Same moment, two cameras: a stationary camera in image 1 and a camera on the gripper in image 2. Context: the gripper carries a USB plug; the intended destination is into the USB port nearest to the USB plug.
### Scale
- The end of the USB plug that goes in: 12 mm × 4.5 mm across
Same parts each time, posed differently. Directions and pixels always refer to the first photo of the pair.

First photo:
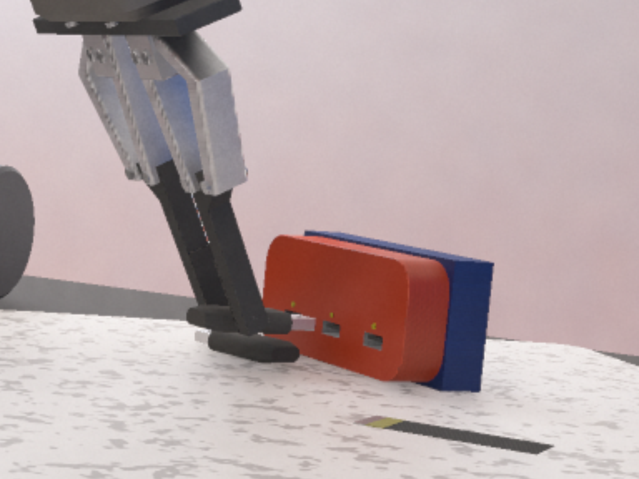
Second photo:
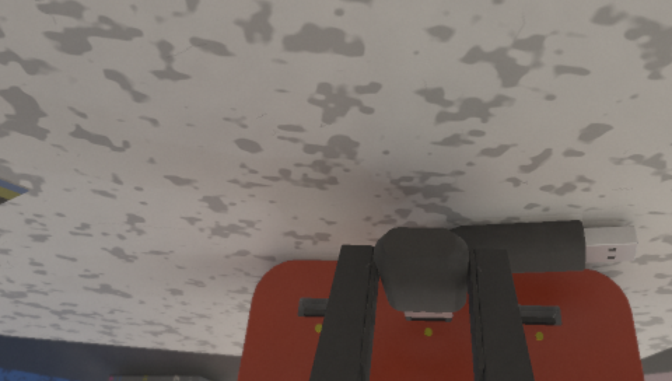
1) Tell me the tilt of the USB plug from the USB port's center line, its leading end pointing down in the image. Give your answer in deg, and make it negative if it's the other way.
0.7

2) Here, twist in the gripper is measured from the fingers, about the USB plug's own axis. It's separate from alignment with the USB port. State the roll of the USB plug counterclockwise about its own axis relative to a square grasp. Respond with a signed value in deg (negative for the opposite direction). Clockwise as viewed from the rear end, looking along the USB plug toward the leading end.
0.0

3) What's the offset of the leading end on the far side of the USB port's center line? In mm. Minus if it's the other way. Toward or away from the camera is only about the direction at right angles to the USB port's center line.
-0.4

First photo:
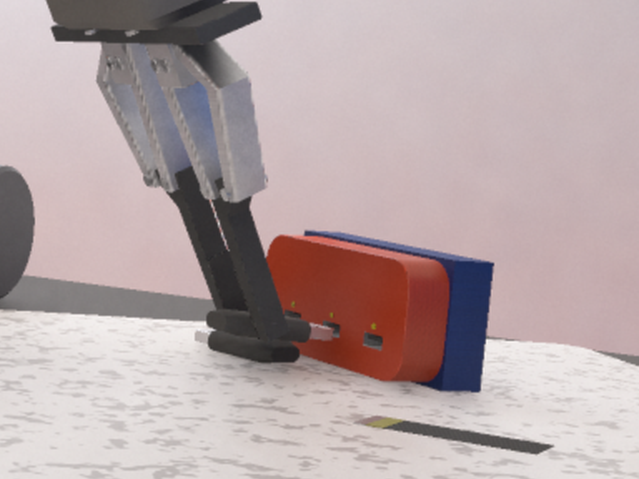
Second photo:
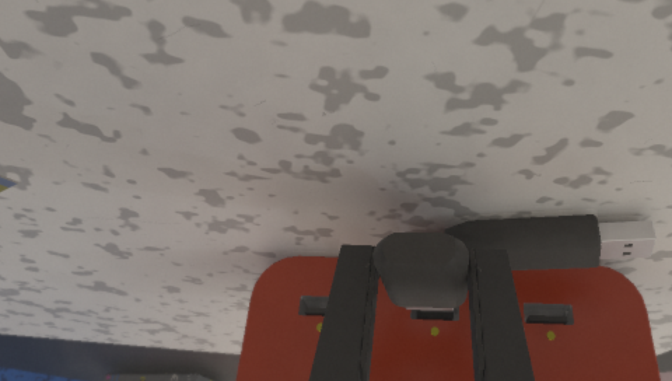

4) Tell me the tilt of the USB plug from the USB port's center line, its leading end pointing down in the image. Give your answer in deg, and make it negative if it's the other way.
3.7

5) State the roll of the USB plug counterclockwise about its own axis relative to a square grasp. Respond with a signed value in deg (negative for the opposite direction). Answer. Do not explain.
0.1

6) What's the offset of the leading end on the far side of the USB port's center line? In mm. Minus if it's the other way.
-1.2

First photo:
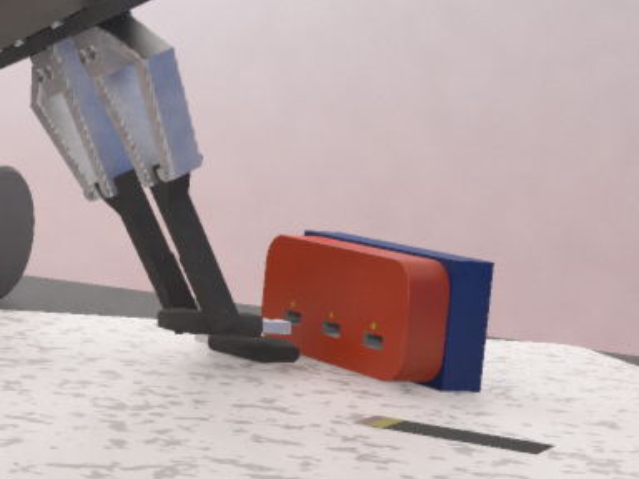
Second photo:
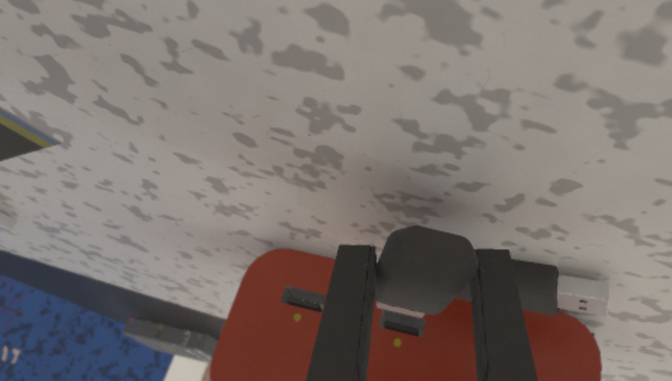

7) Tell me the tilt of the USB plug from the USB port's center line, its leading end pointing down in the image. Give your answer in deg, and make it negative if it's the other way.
1.7

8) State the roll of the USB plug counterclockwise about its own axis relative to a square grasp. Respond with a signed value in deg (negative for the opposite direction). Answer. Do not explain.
-8.5

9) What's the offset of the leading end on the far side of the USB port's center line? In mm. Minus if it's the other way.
0.0
